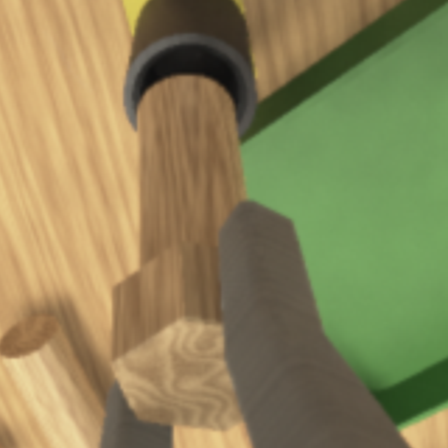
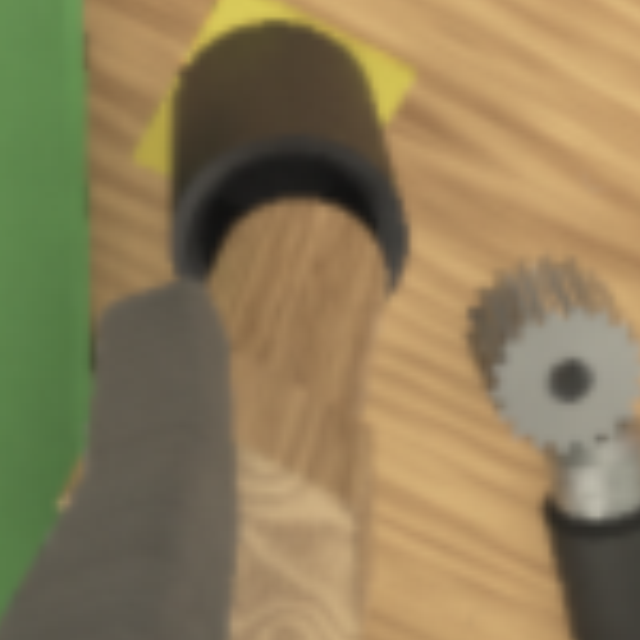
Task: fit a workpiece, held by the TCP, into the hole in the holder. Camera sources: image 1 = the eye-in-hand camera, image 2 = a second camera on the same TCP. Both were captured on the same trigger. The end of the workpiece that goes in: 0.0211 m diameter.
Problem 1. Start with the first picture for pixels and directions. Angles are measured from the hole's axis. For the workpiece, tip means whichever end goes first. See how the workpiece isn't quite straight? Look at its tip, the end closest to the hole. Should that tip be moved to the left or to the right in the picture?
Right
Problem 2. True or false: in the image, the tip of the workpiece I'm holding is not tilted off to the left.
False
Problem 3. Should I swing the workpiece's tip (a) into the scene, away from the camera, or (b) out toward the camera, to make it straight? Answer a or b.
a
